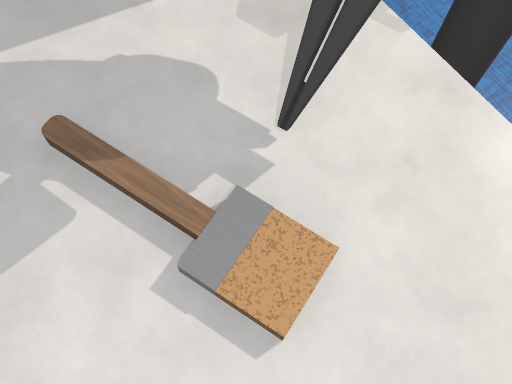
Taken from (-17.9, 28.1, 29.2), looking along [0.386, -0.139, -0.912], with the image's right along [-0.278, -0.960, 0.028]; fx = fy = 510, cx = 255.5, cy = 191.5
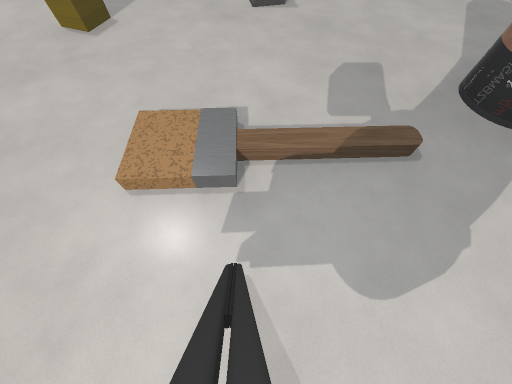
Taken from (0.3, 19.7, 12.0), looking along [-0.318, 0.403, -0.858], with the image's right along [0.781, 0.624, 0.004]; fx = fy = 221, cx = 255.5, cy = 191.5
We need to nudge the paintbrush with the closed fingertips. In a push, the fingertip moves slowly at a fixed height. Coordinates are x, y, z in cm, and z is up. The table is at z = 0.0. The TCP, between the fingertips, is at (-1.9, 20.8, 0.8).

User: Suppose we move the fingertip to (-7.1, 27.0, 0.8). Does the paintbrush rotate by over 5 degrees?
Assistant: No.

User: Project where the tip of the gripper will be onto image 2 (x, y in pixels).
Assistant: (236, 145)

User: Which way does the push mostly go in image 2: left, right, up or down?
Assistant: up

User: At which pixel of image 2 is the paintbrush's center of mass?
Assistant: (237, 144)

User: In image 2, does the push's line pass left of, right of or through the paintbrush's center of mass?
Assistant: Through it
